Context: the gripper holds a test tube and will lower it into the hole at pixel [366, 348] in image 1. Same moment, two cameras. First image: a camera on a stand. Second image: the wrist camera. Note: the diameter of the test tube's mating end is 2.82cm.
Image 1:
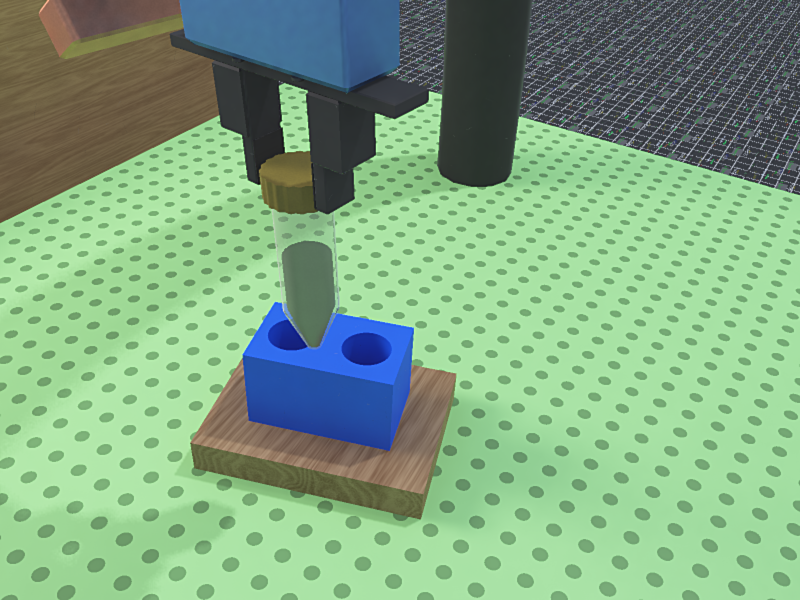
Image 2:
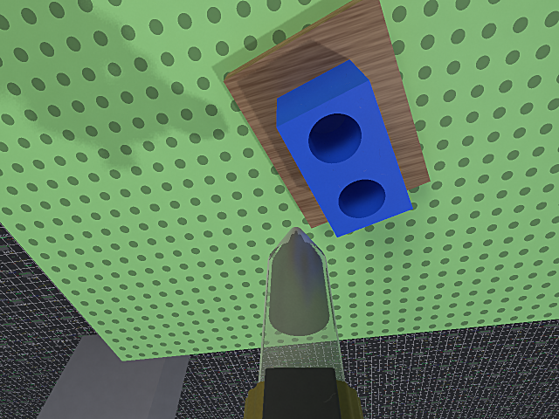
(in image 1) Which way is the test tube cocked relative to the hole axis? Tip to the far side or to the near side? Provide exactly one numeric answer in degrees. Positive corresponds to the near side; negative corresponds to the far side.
0.9

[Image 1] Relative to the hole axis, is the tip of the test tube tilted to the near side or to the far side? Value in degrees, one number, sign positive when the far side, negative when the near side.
-0.9

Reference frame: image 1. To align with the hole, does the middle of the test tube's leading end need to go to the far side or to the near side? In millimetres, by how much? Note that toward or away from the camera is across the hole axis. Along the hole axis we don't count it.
31.1 mm to the far side

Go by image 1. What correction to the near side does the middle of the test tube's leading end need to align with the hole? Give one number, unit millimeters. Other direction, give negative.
-31.1

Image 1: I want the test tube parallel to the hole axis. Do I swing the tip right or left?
left

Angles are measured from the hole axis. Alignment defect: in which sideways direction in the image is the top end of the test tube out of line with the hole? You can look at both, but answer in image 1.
Left
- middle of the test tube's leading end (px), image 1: (314, 345)
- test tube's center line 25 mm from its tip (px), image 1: (311, 306)
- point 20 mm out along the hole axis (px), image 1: (367, 321)
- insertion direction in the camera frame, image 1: [-0.04, 0.80, 0.60]
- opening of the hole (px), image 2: (361, 199)
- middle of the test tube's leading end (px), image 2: (295, 232)
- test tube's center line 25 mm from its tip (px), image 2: (297, 263)
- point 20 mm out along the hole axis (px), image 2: (369, 219)
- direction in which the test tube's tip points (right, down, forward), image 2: [0.02, -0.55, 0.84]
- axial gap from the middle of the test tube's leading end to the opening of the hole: 29.1 mm
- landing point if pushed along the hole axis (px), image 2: (293, 202)
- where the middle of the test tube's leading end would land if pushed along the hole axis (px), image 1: (315, 386)

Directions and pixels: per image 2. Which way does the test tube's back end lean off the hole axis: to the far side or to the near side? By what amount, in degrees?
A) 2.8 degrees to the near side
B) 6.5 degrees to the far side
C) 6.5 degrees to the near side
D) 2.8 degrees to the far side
A

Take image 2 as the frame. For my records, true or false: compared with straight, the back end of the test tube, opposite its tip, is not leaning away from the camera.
True
